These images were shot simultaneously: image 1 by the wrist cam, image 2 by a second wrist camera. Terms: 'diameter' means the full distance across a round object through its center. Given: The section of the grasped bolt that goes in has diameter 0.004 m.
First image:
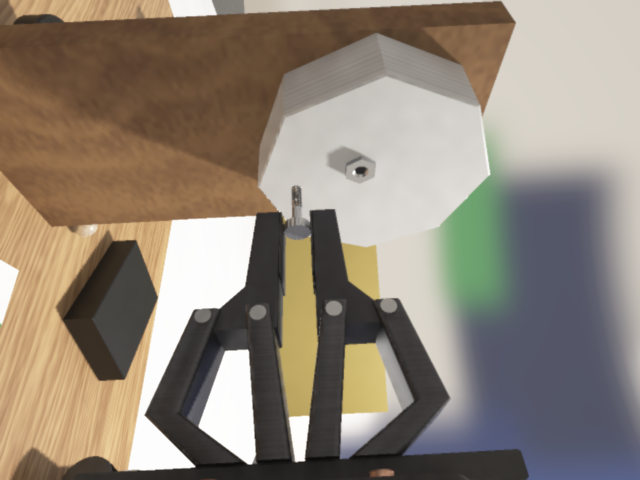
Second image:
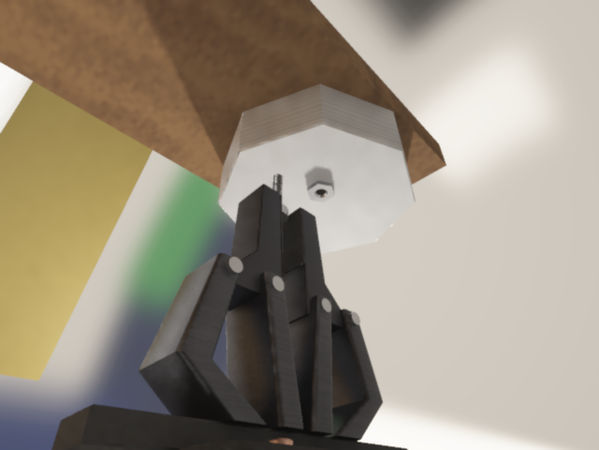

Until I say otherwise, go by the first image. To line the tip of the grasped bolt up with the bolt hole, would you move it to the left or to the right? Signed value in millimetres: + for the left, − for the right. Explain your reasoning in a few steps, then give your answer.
Tip at (296, 188), bolt hole at (360, 172)
Gap along the axis ≈ 5.6 mm
Pushed straight in, it lands at (296, 177)
Its miss has a component of 64.7 px to the left
Scale that way ≈ 2.59 px/mm
Offset = 64.7 / 2.59 = 25.0 mm
So: -25.0
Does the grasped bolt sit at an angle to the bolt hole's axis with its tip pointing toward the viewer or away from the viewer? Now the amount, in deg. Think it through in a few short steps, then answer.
If it were straight, the grasped bolt would be seen about 47° from end-on
It's seen about 50° from end-on
Its tail end leans 50 - 47 = 3° away from the viewer, so its tip points toward the viewer
So: 3° toward
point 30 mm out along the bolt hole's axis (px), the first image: (370, 234)
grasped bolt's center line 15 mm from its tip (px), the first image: (297, 220)
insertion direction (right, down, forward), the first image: [-0.05, -0.81, 0.59]
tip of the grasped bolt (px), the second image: (278, 176)
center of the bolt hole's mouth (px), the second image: (321, 193)
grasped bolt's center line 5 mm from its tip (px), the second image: (277, 186)
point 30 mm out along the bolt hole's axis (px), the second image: (324, 249)
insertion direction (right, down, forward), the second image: [-0.02, -0.80, 0.60]
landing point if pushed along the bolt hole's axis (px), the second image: (278, 166)
